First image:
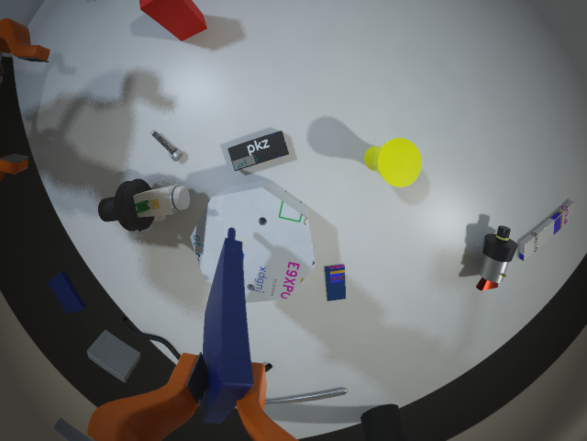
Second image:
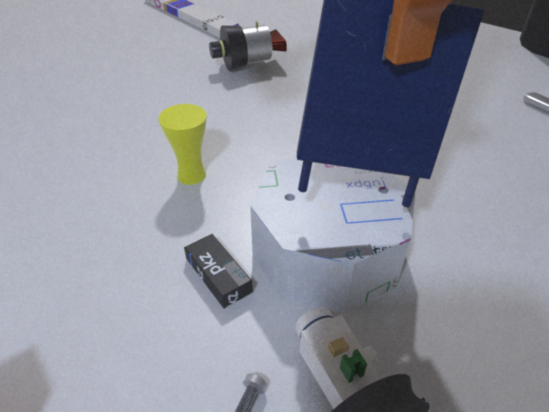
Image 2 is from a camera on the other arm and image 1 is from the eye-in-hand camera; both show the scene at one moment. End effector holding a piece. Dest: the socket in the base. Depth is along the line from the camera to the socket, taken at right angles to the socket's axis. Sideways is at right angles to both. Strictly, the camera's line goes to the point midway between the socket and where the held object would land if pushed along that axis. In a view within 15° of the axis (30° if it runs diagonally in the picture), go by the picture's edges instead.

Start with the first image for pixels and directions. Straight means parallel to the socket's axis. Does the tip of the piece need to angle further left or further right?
Further right
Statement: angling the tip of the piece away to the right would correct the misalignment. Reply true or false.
true
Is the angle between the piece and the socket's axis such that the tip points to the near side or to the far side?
near side
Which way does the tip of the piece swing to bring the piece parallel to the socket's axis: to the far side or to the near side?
far side
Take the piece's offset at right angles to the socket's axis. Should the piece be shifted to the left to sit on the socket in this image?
No
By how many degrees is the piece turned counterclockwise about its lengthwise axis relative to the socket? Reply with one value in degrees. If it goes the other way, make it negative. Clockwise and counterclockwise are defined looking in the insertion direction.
-9
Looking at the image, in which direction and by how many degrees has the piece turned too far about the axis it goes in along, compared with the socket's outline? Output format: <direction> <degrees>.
clockwise 9
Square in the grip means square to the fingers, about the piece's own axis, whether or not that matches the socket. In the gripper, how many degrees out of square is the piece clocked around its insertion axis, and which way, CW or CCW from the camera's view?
24° CW
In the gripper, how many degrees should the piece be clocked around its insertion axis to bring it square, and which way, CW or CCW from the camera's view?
24° CCW
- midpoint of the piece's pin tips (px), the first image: [221, 262]
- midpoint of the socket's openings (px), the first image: [255, 256]
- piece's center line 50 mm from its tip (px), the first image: [219, 336]
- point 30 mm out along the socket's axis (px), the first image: [246, 282]
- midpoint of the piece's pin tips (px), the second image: [354, 198]
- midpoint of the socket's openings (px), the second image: [337, 193]
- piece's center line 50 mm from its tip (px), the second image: [381, 87]
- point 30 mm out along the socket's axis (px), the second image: [343, 143]
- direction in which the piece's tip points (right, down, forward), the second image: [-0.15, 0.88, 0.44]
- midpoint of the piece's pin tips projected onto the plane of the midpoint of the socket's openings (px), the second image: [350, 218]
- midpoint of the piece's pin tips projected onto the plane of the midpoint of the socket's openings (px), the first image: [227, 253]
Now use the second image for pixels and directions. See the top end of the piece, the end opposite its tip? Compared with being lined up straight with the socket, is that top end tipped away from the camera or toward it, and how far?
Away from the camera, 18 degrees.
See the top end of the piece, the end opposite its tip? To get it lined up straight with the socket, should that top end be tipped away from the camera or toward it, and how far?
Toward the camera, 18 degrees.
